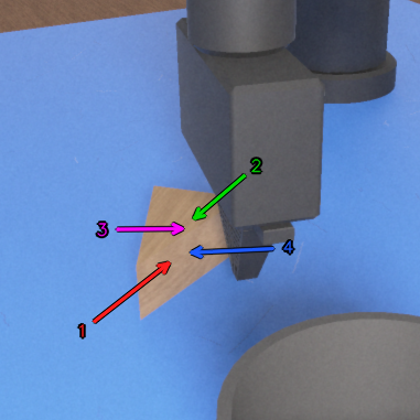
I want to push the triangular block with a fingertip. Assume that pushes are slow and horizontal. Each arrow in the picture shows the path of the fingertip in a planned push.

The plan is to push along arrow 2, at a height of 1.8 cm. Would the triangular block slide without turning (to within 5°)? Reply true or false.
true
